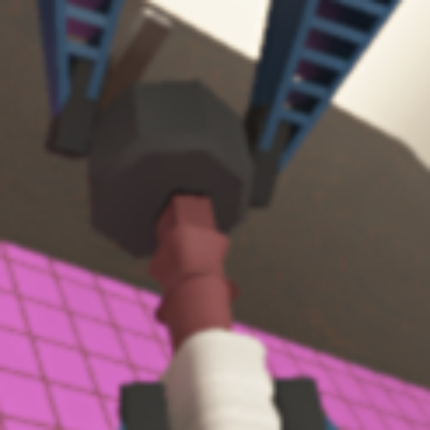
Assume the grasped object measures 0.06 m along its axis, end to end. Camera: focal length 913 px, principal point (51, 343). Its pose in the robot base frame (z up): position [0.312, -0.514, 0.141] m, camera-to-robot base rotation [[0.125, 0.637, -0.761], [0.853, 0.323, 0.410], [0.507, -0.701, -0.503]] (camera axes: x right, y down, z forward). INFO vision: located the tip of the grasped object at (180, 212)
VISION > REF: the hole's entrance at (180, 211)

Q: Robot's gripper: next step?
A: It's lined up and straight, so guide it straight in.
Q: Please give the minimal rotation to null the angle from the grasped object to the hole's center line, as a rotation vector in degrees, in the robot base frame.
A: [0, 0, 0]
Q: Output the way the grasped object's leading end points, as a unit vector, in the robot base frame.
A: [-0.98, 0.00, 0.21]
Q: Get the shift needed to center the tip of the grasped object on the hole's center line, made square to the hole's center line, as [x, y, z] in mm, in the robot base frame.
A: [0.0, 0.0, 0.1]
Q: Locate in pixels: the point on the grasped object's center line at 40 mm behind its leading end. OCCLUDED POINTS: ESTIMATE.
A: (213, 412)
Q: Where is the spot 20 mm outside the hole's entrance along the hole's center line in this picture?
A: (195, 301)
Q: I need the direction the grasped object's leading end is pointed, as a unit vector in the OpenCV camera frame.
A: [-0.02, -0.77, 0.64]
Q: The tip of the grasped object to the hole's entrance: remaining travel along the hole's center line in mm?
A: 0.4 mm
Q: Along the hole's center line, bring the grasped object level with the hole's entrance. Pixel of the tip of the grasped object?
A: (180, 211)
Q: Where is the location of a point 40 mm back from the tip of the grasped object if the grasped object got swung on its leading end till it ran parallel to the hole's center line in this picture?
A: (212, 412)
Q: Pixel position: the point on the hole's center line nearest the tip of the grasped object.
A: (180, 212)
